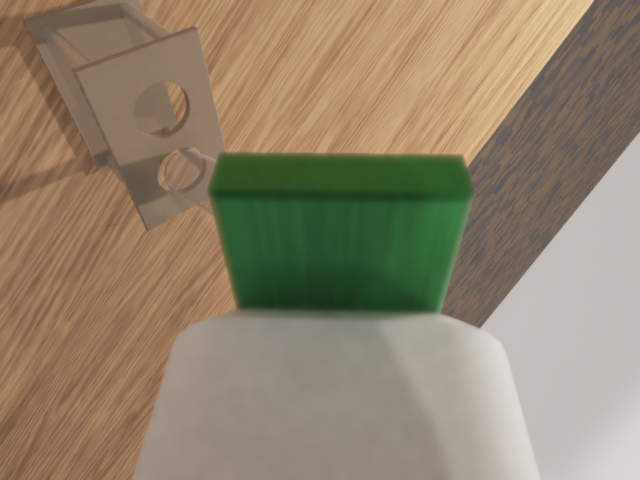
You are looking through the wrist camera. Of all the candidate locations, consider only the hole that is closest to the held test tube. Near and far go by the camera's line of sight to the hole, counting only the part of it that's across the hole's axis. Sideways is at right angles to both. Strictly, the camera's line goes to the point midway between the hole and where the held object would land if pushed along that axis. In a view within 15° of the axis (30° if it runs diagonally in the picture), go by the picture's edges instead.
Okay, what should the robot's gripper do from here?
Swing the held test tube's rear end 9° toward the bottom of the picture and 12° to the far side, pivoting on its tip. Move the held test tube 0.8 mm to the far side. Then push it straight in.
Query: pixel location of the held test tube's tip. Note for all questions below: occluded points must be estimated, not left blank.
(185, 171)
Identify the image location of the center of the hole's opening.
(182, 171)
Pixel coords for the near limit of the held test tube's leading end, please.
(170, 158)
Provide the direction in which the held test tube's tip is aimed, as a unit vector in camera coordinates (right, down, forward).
[-0.67, -0.35, 0.66]
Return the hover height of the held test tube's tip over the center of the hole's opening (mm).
2.0 mm
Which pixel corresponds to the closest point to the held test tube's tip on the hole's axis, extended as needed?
(185, 174)
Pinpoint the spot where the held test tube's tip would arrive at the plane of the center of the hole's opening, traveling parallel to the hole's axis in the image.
(182, 169)
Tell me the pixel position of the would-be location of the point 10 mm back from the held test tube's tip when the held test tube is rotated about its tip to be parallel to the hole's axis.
(199, 186)
